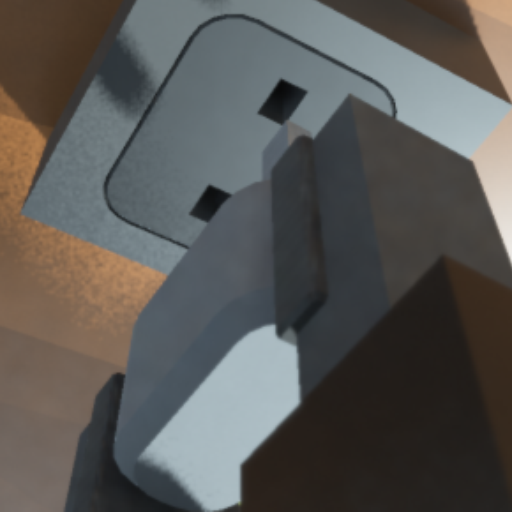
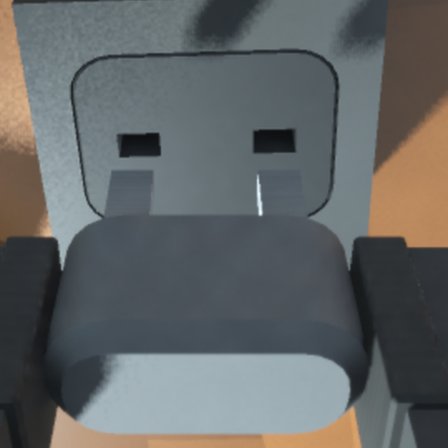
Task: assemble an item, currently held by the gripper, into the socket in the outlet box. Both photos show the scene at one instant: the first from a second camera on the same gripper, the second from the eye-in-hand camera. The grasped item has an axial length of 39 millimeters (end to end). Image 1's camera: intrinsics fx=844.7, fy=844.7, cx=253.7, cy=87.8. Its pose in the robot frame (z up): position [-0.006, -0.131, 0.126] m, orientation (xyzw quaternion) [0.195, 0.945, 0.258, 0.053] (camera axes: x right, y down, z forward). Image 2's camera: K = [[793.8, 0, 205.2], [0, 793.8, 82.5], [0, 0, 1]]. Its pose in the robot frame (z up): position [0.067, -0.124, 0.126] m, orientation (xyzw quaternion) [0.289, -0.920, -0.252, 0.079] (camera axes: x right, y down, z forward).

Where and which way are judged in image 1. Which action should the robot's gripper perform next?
Roll the item 2° counterclockwise, as seen from its back end. Then slide it straight in.
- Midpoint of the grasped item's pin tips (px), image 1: (244, 194)
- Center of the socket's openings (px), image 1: (245, 155)
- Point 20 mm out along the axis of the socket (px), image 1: (244, 243)
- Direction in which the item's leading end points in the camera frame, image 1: [0.00, -0.51, 0.86]
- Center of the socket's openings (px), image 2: (206, 143)
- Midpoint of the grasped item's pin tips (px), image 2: (205, 178)
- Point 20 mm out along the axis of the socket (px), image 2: (206, 225)
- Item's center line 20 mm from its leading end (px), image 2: (205, 272)
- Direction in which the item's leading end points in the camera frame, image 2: [0.00, -0.51, 0.86]
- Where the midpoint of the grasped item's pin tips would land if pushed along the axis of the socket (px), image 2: (205, 143)
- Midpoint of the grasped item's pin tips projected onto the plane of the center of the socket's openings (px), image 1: (245, 156)
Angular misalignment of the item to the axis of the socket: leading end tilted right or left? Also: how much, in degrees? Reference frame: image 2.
0°
